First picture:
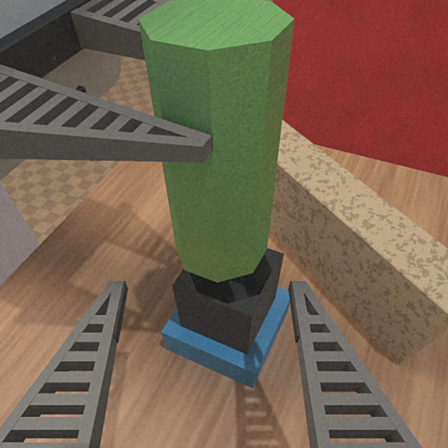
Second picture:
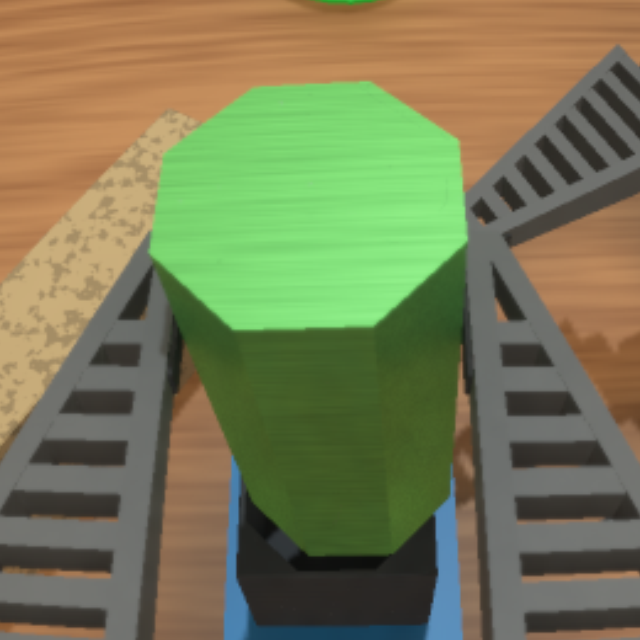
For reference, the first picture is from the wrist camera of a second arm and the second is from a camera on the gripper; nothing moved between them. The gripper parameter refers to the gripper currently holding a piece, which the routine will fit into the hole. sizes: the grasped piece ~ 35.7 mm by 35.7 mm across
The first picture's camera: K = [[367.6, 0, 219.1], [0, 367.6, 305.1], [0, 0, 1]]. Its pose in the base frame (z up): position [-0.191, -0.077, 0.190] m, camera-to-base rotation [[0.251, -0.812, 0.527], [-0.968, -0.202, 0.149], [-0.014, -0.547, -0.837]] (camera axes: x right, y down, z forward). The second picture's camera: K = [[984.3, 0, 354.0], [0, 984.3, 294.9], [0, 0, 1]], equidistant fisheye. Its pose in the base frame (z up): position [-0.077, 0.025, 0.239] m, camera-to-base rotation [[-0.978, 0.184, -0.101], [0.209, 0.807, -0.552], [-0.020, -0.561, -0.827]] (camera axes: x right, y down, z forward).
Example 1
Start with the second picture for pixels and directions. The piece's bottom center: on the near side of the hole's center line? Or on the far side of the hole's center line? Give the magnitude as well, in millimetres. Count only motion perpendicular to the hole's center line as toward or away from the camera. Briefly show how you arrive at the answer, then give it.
The second picture: bottom at (350,462), hole at (336,484)
The first picture: bottom at (220,246), hole at (229,268)
Let g be the gap along the axis, d the offset away from the second picture's camera, and s the offset to the right in the second picture
s ≈ 3.0 mm
In the second picture it looks 3.8 mm out along the axis: 0.39 g + 0.92 d - 0.02 s = 3.8
In the first picture it looks 8.9 mm out along the axis: 0.63 g - 0.28 d - 0.73 s = 8.9
Solving: g = 16.4 mm, d = -2.7 mm
=> 2.7 mm to the near side
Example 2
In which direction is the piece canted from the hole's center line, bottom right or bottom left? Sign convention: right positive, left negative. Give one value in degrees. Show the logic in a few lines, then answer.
Bottom at (350,462)
50 mm back along its center line: (327,322)
If it were straight, that would be at (342,314)
The difference has a component of 15.0 px left
At about 7.18 px/mm, that's 15.0 / 7.18 = 2.1 mm
Its tail end leans asin(2.1 / 50) = 2° that way, so its bottom points right
=> +2
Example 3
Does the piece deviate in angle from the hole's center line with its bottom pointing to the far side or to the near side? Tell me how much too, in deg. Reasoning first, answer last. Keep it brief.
If it were straight, the piece would be seen about 24° from end-on
It's seen about 23° from end-on
Its tail end leans 24 - 23 = 1° to the near side, so its bottom points to the far side
=> 1 degree to the far side
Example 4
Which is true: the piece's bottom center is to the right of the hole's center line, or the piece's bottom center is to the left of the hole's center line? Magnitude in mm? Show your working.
Bottom at (350,462), hole at (336,484)
Gap along the axis ≈ 16.4 mm
Pushed straight in, it lands at (352,496)
Its miss has a component of 15.3 px right
Scale that way ≈ 5.03 px/mm
Offset = 15.3 / 5.03 = 3.0 mm
=> 3.0 mm right
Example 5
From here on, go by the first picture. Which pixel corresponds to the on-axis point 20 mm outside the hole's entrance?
(230,237)
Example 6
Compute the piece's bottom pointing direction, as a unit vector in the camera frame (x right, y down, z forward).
[0.02, 0.59, 0.81]
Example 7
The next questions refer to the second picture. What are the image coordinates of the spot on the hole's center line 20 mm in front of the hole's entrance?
(332,441)
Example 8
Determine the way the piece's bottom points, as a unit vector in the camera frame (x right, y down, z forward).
[0.06, 0.54, 0.84]
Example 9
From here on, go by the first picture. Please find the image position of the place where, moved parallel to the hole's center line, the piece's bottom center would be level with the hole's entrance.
(221,271)
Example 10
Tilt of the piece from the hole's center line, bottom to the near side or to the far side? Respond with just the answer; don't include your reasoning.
near side
